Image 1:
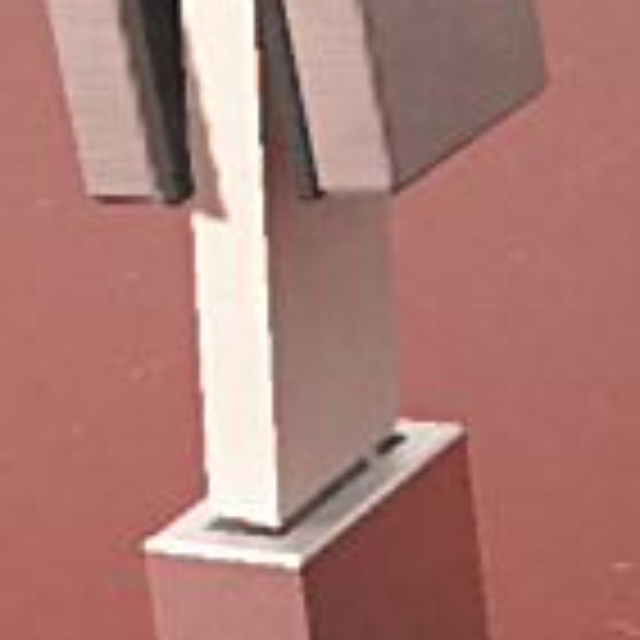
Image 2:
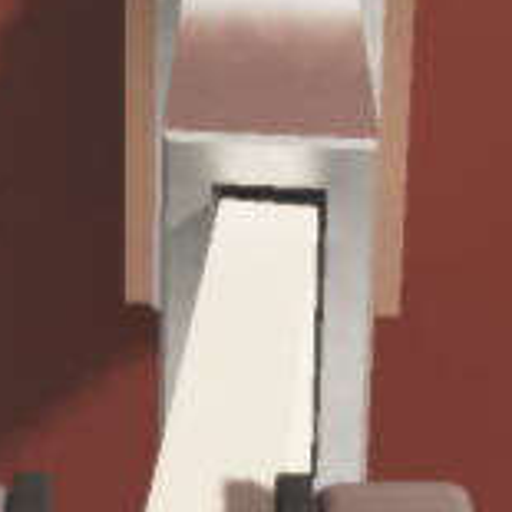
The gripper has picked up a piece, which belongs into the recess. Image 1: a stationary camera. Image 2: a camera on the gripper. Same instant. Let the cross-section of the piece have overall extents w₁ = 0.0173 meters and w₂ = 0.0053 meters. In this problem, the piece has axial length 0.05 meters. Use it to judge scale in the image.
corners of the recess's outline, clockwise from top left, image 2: (211, 182), (327, 188), (317, 478), (206, 471)
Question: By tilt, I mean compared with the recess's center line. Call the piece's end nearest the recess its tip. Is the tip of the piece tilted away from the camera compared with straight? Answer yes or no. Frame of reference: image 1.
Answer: yes
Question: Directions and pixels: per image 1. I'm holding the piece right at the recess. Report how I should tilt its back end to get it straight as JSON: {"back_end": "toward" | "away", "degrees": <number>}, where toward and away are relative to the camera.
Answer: {"back_end": "away", "degrees": 3}
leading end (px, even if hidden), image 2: (267, 337)
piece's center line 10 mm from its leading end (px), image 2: (248, 461)
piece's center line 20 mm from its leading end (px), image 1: (293, 204)
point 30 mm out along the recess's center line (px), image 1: (253, 63)
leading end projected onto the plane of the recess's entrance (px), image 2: (267, 333)
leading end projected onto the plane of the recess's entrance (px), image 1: (306, 481)
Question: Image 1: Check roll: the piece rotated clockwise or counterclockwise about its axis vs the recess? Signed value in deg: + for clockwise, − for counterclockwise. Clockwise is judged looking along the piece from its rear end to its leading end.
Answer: -1
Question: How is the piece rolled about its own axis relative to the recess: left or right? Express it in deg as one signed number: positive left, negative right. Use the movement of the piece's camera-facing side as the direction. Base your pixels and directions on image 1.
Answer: -1
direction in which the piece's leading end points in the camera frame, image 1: [0.05, 0.91, 0.40]
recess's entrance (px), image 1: (308, 481)
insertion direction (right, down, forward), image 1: [0.13, 0.93, 0.36]
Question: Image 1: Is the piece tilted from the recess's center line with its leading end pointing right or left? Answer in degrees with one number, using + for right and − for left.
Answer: -4
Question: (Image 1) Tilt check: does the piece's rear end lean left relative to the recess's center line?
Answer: no
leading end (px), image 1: (305, 476)
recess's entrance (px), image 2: (265, 333)
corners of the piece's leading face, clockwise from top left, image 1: (221, 517), (334, 427), (386, 437), (275, 528)
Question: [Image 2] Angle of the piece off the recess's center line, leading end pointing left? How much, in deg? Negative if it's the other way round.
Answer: -5
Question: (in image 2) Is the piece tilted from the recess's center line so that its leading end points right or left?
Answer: right
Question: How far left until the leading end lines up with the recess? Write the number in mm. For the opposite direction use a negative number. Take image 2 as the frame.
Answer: 0.1
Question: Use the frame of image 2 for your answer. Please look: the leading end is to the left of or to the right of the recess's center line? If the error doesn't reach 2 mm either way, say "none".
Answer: none
